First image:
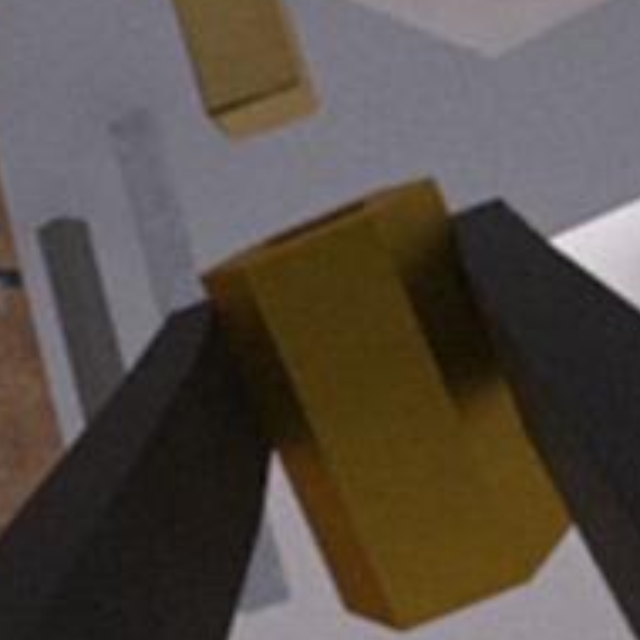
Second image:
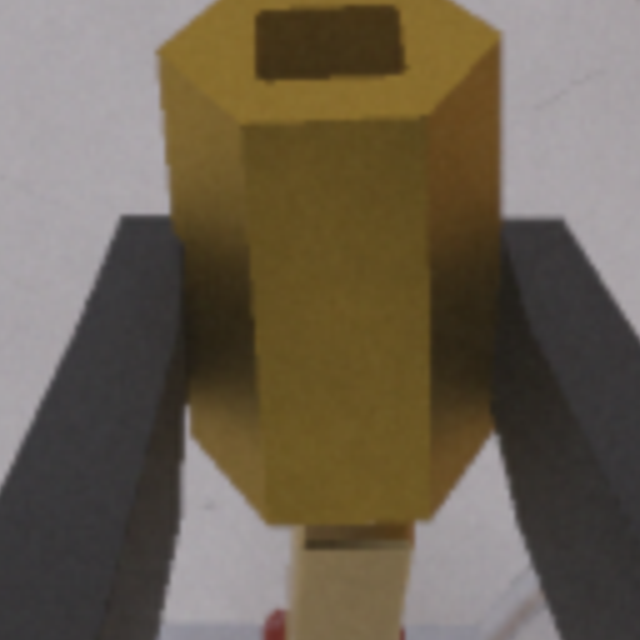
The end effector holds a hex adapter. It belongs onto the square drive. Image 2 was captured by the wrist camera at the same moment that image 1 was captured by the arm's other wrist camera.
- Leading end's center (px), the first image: (314, 225)
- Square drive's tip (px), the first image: (266, 115)
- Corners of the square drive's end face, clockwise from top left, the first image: (213, 117), (298, 87), (316, 114), (236, 142)
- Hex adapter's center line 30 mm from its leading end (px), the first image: (443, 524)
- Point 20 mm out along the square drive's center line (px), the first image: (328, 315)
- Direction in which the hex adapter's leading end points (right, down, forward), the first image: [-0.39, -0.92, -0.06]
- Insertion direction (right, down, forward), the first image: [-0.30, -0.91, 0.29]
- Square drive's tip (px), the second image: (354, 492)
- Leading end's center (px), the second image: (344, 434)
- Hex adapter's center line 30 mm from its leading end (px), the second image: (330, 95)
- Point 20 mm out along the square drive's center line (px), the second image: (368, 363)
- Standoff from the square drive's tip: 12.0 mm
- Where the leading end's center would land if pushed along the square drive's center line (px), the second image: (337, 507)
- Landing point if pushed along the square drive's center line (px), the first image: (277, 106)
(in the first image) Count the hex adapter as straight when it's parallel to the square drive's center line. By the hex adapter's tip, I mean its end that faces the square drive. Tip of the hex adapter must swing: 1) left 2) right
2
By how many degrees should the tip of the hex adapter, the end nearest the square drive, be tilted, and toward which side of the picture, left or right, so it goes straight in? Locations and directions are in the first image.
6° to the right
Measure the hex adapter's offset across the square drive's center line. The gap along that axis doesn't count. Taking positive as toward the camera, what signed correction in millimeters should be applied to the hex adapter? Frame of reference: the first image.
-1.6 mm
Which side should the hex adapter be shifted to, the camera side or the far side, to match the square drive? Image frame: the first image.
The far side, 1.6 mm.
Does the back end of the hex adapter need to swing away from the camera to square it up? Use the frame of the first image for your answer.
No
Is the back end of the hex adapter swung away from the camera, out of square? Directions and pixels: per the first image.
Yes
